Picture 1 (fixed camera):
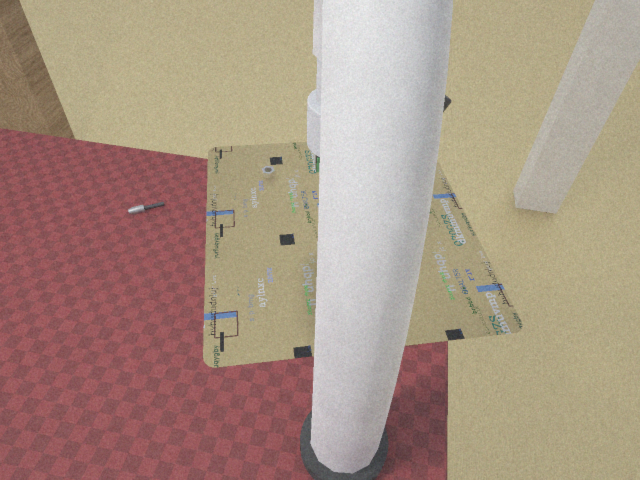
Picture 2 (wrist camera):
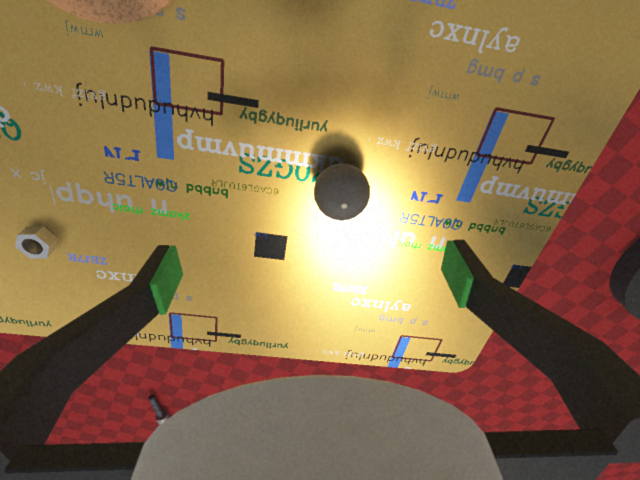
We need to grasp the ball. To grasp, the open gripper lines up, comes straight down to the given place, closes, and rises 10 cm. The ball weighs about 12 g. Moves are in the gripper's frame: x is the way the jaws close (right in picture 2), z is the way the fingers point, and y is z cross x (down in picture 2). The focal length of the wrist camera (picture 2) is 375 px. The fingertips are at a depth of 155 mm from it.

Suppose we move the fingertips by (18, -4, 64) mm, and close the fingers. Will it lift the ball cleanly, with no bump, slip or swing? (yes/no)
no

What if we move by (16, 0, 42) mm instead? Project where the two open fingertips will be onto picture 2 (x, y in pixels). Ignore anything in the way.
(235, 209) and (449, 206)

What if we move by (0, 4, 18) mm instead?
(193, 242) and (429, 238)

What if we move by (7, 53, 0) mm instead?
(216, 346) and (437, 341)

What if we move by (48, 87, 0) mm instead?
(303, 387) and (501, 382)

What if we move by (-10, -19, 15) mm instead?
(155, 202) and (417, 198)

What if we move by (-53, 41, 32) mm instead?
(114, 287) and (316, 283)

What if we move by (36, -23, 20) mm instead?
(267, 186) and (521, 182)

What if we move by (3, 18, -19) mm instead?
(184, 324) and (458, 318)
